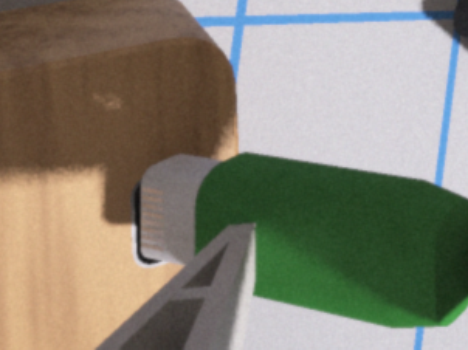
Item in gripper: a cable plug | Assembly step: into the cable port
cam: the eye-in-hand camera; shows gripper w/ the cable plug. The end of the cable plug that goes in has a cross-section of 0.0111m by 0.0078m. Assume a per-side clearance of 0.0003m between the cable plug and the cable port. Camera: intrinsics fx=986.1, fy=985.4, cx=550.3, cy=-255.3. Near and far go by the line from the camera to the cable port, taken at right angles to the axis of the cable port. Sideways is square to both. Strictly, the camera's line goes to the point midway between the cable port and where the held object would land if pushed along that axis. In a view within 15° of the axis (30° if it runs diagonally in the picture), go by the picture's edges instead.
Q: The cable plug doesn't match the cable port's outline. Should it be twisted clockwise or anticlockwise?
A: anticlockwise

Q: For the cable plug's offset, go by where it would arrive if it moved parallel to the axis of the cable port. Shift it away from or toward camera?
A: Away

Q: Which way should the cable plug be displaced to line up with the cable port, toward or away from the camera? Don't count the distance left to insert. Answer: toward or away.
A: away

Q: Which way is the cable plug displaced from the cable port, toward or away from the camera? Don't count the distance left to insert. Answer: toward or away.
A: toward

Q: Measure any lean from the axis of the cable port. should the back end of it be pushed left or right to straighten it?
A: left

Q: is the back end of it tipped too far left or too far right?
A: right

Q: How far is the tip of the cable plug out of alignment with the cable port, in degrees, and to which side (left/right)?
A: 32.6 degrees, left
